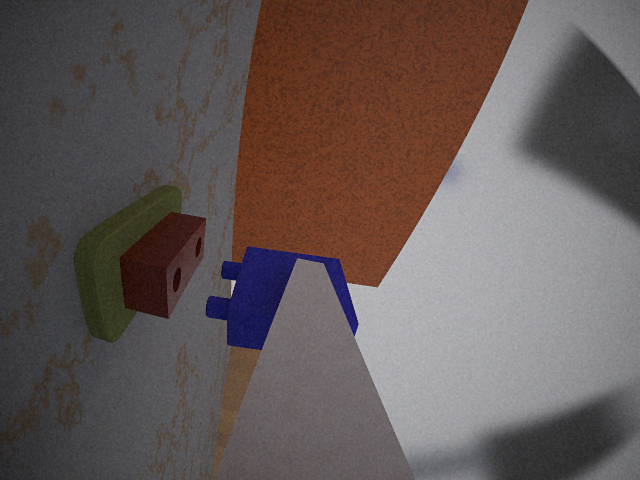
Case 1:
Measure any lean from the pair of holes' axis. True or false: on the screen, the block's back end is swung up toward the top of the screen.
True

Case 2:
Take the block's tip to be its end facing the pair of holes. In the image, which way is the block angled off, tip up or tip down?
Tip down

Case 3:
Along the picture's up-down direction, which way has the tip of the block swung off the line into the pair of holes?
Downward

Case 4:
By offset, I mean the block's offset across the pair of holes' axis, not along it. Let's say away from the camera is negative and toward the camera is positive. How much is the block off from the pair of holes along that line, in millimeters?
-5.9 mm

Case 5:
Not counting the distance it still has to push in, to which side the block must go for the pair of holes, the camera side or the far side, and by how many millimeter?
To the camera side, 5.9 mm.

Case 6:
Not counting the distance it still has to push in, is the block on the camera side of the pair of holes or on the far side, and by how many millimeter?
On the far side, 5.9 mm.

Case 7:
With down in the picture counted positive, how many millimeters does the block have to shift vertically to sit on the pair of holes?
-7.6 mm
